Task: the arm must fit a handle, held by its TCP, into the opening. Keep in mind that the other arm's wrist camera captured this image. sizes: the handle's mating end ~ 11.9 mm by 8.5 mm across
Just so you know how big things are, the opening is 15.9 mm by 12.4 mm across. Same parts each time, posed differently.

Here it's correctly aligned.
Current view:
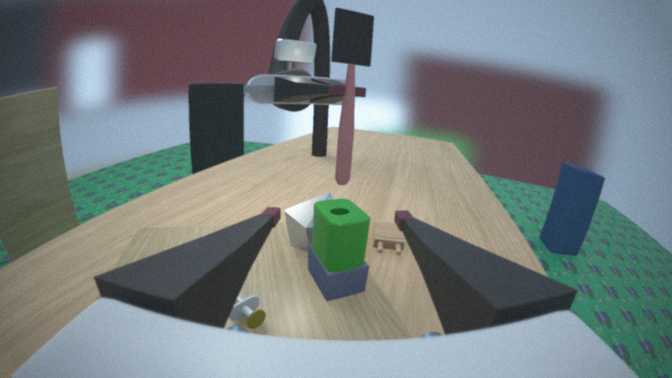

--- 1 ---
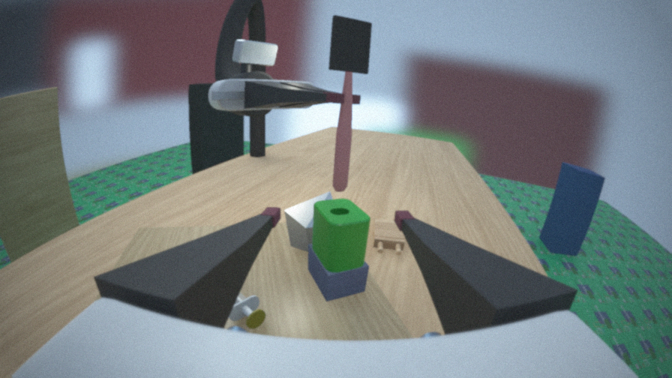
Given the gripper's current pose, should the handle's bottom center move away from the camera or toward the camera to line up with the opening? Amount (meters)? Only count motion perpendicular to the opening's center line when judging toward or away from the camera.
toward, 0.0006 m
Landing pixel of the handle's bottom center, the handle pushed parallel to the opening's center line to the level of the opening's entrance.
(338, 210)
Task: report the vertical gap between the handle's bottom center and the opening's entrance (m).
0.0172 m

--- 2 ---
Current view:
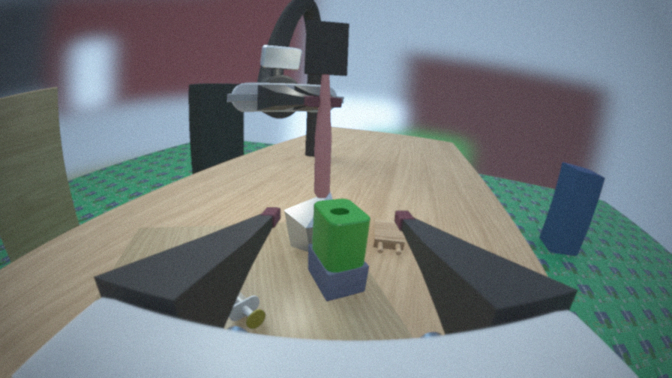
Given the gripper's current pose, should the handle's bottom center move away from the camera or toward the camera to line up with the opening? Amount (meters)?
away, 0.0073 m
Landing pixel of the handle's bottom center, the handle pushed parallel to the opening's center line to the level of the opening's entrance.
(320, 214)
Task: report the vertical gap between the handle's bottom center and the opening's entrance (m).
0.0140 m

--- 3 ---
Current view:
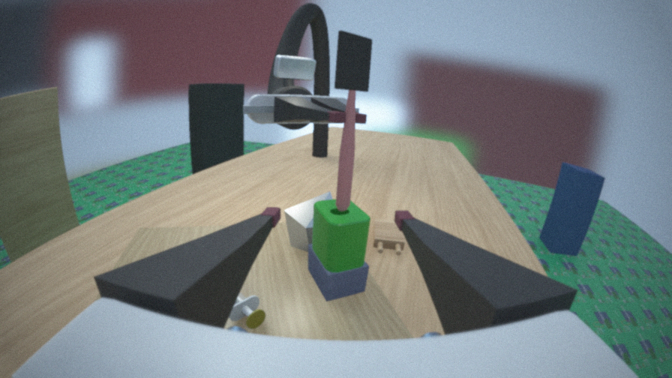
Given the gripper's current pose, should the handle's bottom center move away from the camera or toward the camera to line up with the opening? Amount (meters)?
away, 0.0044 m
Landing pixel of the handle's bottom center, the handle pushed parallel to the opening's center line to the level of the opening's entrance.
(342, 214)
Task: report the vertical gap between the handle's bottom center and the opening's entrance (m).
0.0040 m

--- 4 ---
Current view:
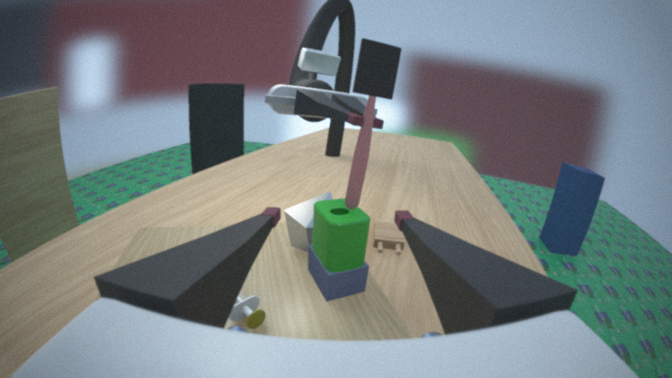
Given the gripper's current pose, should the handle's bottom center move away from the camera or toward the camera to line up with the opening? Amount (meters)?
toward, 0.0051 m
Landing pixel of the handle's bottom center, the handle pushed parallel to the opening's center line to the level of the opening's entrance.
(350, 209)
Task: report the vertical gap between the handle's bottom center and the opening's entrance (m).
0.0018 m

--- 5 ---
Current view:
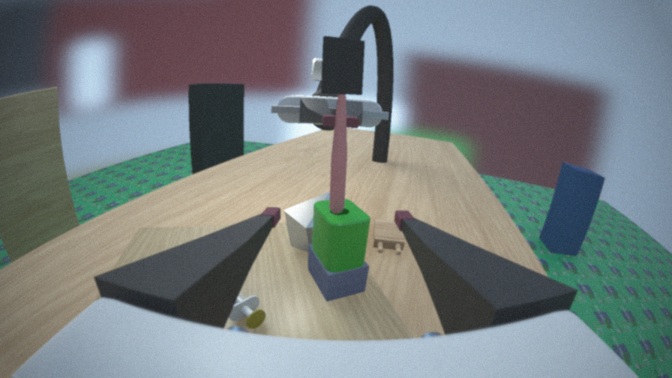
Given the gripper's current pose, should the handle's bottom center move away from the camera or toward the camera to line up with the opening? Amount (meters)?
away, 0.0029 m
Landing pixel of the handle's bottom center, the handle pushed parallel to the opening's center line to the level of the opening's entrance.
(336, 212)
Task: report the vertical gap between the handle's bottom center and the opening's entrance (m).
0.0008 m
